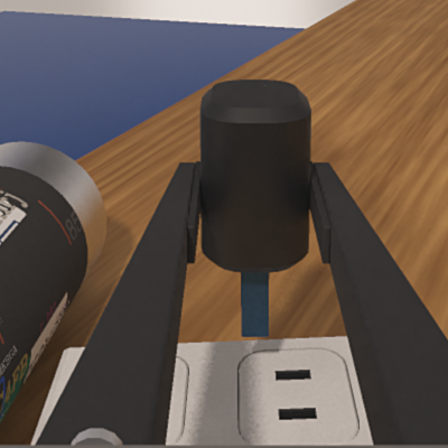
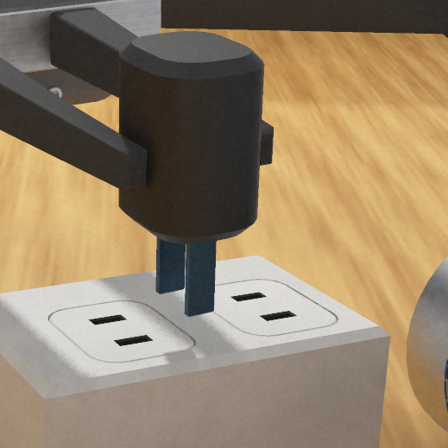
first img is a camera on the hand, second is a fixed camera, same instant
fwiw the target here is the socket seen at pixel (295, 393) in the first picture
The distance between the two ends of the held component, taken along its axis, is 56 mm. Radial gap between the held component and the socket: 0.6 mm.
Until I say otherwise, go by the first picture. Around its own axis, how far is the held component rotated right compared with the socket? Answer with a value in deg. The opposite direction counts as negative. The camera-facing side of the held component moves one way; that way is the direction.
0
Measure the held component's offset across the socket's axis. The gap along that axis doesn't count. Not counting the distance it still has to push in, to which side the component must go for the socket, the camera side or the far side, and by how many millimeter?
To the camera side, 13 mm.
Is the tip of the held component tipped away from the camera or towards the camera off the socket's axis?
Towards
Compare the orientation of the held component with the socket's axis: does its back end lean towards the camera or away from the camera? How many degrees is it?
2 degrees away
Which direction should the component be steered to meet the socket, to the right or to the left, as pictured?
It should be steered to the right.
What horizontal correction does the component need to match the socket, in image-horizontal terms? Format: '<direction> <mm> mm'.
right 9 mm
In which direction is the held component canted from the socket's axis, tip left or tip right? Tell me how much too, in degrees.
3 degrees left
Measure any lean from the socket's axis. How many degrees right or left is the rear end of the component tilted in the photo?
3° right.
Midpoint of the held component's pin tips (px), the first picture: x=254, y=320
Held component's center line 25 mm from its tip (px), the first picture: x=254, y=222
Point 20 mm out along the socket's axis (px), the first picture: x=292, y=313
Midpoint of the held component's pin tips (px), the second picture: x=184, y=302
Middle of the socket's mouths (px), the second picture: x=120, y=329
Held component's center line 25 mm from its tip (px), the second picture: x=187, y=193
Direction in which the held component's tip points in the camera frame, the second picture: [0.02, 0.92, 0.38]
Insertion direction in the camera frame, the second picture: [-0.01, 0.94, 0.33]
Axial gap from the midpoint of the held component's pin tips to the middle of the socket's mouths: 10 mm
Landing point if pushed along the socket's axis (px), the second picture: x=182, y=345
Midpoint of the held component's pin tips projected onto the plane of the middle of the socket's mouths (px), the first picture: x=255, y=358
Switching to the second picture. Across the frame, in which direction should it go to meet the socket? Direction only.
left
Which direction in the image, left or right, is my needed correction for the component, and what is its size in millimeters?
Left, 14 mm
